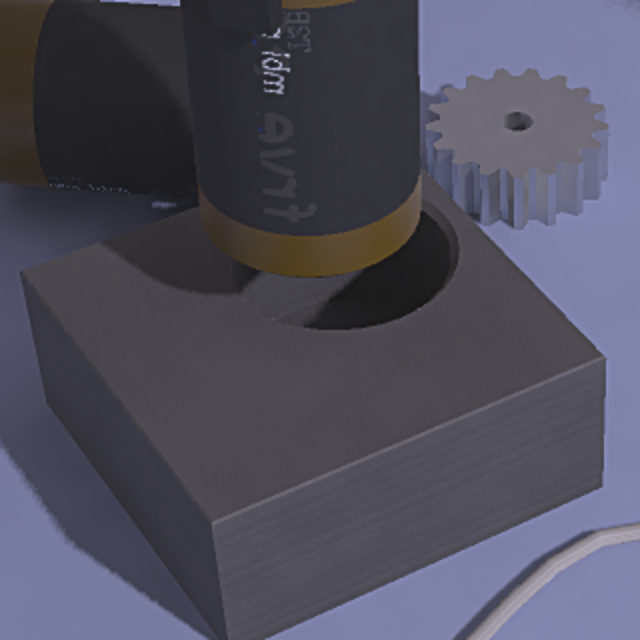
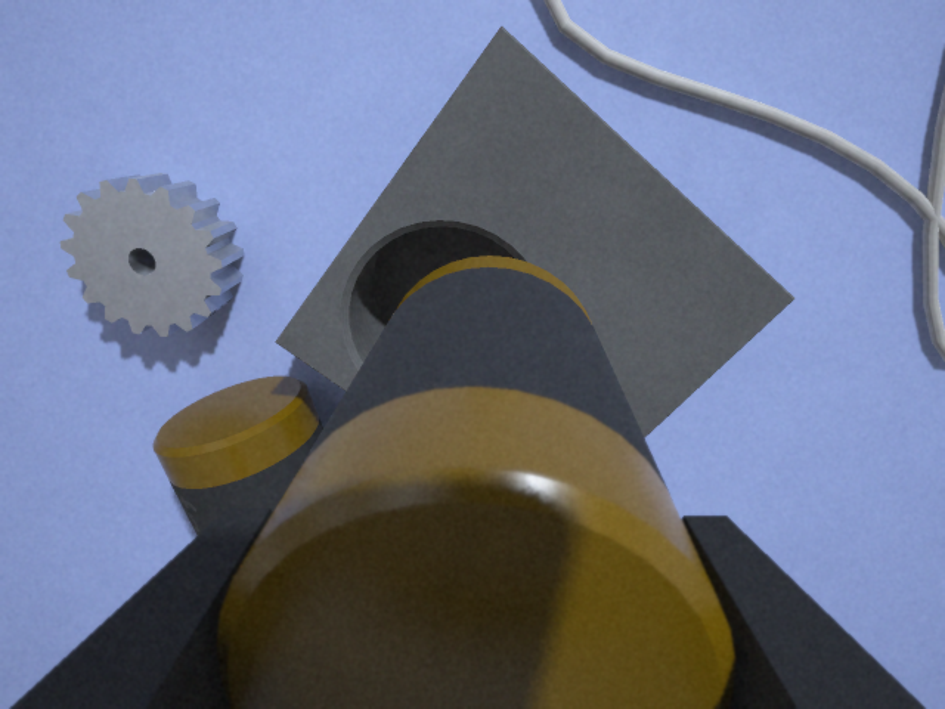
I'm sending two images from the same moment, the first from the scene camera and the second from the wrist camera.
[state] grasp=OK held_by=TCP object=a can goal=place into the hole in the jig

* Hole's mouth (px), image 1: (341, 252)
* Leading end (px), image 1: (311, 214)
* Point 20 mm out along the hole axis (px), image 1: (336, 187)
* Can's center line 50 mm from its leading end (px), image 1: (301, 34)
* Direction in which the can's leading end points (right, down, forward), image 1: [-0.06, 0.69, 0.72]
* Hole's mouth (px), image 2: (443, 325)
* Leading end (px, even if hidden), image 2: (490, 358)
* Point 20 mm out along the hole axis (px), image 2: (437, 352)
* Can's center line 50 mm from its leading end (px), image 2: (483, 470)
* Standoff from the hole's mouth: 21.4 mm
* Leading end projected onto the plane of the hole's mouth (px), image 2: (490, 328)
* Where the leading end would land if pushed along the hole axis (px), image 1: (317, 283)
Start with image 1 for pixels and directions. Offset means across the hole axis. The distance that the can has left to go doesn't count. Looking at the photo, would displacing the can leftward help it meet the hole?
No
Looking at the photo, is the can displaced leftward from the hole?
Yes
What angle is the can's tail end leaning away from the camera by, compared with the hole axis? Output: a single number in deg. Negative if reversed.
1
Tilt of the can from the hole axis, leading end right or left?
Left
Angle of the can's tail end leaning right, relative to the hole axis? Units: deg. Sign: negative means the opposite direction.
2
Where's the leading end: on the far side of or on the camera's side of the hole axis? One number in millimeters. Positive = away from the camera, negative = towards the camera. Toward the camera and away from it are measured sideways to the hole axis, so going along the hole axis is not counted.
-11.4
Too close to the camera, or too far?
Too close.
